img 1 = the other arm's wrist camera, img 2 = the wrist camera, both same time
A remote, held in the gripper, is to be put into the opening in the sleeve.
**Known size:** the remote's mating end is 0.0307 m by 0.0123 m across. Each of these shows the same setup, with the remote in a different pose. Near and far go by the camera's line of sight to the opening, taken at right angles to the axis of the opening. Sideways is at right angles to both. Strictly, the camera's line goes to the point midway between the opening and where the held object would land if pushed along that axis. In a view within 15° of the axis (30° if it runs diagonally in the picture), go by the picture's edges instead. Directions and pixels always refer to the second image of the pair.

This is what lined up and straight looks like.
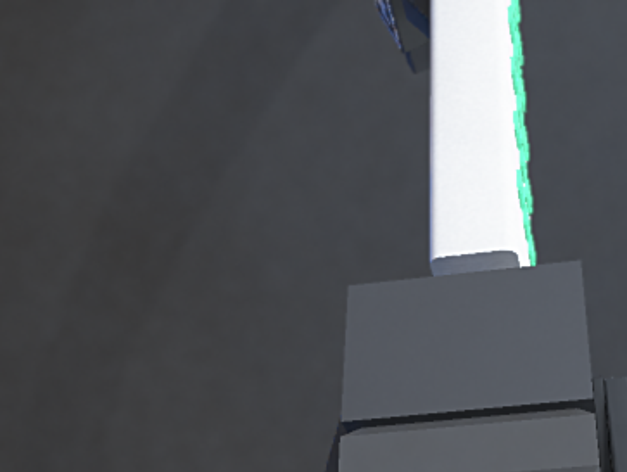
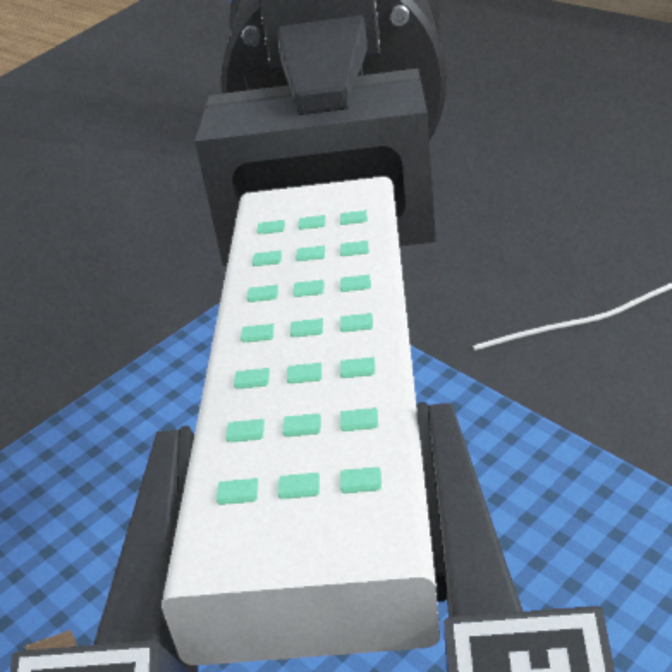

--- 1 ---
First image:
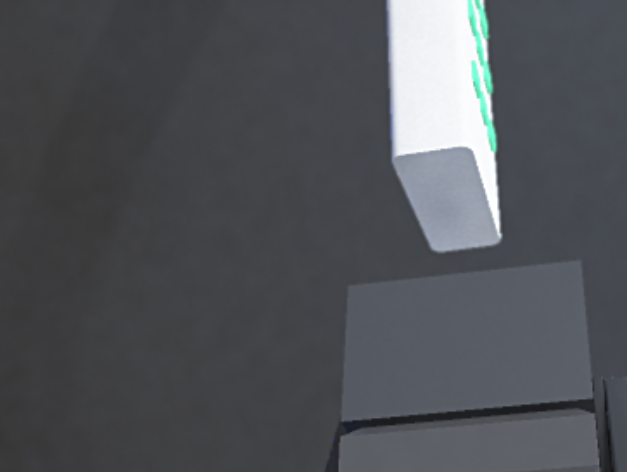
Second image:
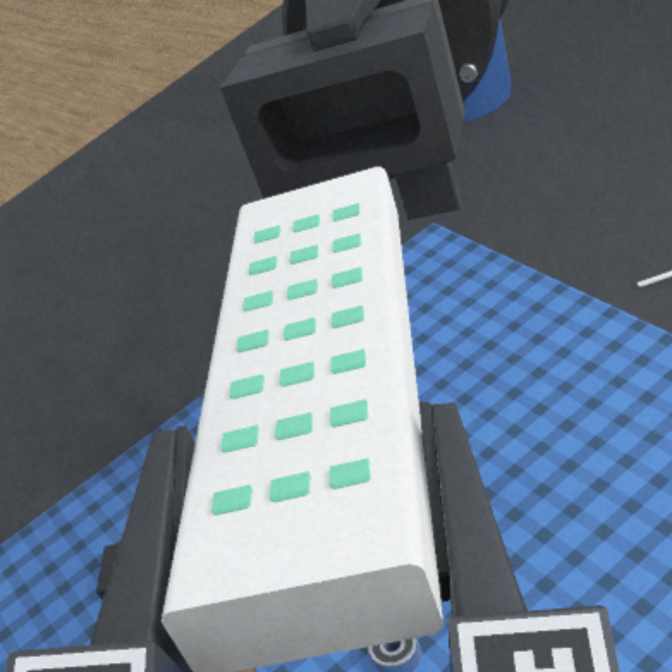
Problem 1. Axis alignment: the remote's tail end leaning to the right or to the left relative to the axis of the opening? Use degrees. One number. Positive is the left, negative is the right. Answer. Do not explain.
-8

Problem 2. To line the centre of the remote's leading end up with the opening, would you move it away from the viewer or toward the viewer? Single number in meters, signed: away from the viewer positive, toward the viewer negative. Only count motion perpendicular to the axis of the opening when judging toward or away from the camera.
-0.004

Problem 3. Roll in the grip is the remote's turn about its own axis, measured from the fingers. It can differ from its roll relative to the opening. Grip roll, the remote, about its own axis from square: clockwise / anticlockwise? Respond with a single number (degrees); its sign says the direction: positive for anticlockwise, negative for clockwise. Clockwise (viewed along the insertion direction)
10

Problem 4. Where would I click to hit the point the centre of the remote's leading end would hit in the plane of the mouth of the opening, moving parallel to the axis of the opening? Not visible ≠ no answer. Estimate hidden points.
(345,146)

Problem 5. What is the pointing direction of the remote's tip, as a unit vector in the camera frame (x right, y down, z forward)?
[0.01, -0.61, 0.79]

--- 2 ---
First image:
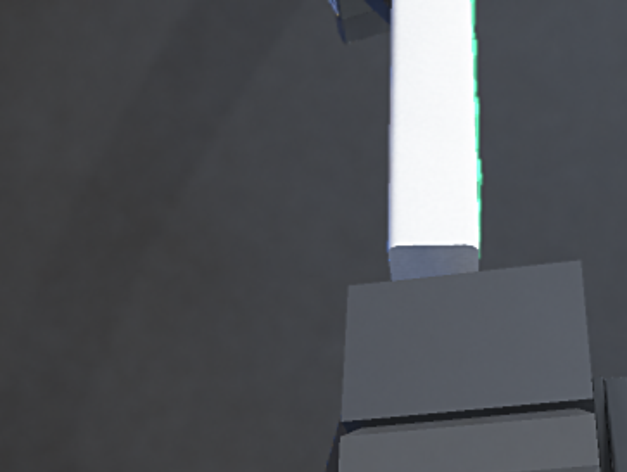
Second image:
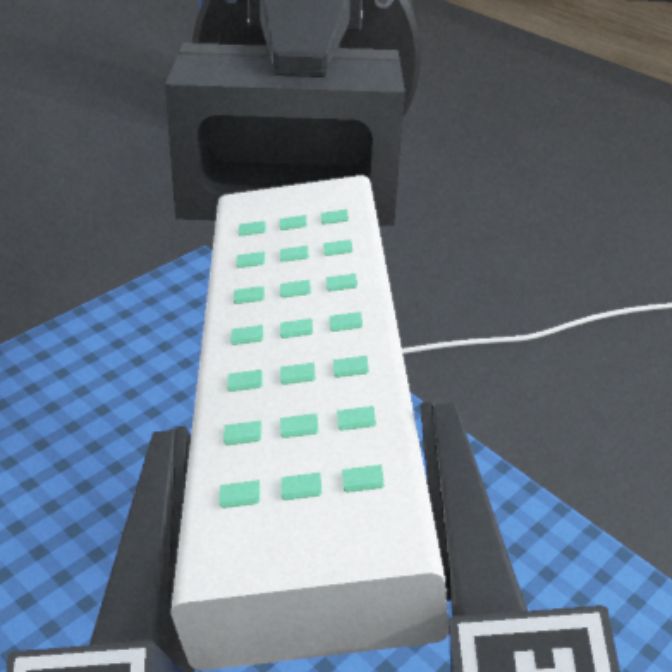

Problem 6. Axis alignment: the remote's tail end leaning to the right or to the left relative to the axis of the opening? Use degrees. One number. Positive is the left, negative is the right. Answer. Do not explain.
-3

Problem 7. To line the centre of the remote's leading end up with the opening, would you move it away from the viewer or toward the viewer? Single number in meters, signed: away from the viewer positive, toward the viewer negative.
-0.007

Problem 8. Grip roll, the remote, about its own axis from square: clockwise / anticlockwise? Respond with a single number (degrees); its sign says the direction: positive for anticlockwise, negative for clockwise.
0

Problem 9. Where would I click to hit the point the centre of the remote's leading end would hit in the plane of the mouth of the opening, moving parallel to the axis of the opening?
(298,192)

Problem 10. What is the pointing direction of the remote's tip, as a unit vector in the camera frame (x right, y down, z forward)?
[-0.04, -0.61, 0.79]

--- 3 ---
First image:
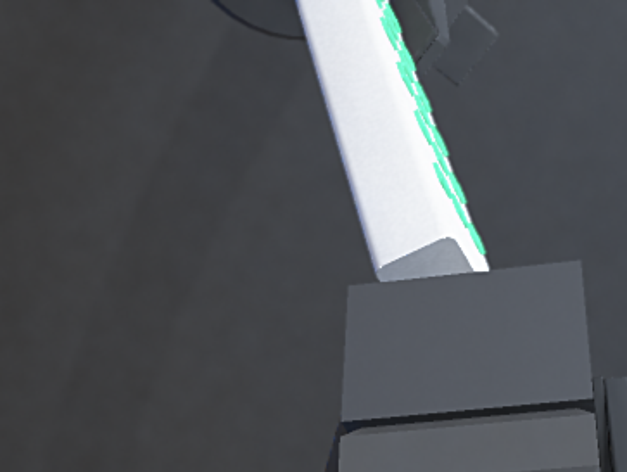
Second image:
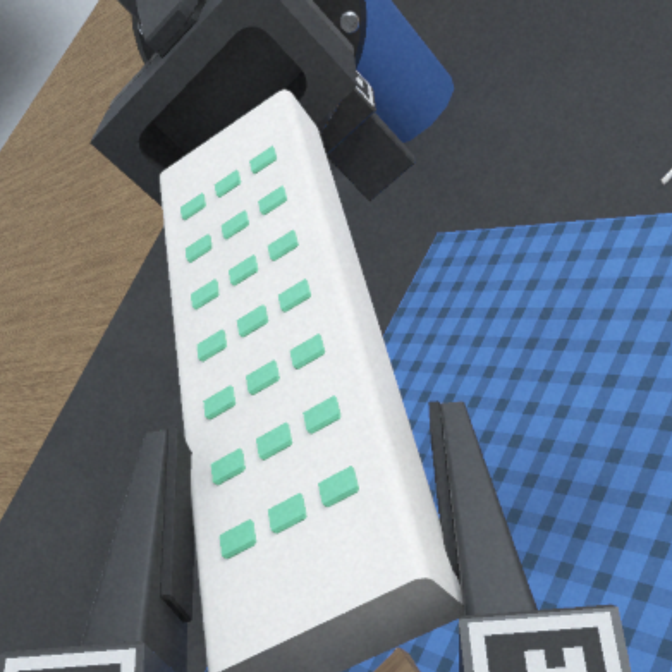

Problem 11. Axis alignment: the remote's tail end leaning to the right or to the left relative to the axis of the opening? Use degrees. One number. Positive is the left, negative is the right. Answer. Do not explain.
-12

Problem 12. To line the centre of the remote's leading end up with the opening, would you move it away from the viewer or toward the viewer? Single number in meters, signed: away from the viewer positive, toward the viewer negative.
-0.003

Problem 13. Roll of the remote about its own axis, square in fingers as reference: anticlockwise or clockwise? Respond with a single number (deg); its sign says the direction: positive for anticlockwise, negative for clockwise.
24

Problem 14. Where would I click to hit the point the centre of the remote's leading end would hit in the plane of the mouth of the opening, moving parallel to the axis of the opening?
(242,134)

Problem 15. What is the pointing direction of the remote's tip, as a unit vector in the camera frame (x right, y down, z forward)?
[-0.17, -0.74, 0.65]
